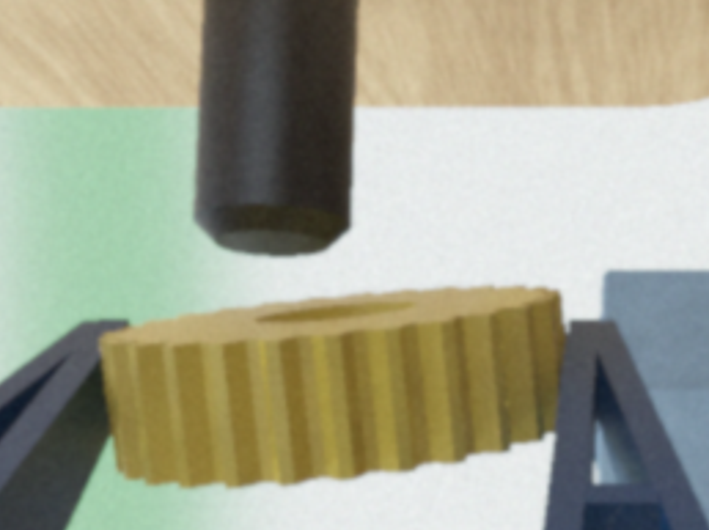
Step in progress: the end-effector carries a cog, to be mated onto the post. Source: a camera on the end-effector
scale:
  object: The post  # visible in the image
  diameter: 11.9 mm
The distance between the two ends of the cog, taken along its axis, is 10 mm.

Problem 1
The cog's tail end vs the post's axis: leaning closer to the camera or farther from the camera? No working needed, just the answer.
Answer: farther
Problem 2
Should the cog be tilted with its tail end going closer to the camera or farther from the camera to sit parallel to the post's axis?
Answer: closer
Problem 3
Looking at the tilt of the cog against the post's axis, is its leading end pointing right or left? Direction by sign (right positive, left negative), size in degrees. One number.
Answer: -8
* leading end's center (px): (335, 312)
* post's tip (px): (272, 244)
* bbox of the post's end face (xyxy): [213, 231, 329, 257]
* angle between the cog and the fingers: 71°
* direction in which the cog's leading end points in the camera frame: [-0.09, -0.99, -0.13]
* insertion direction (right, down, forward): [0.00, -0.98, 0.18]
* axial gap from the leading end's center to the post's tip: 5.4 mm
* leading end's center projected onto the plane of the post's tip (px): (338, 241)
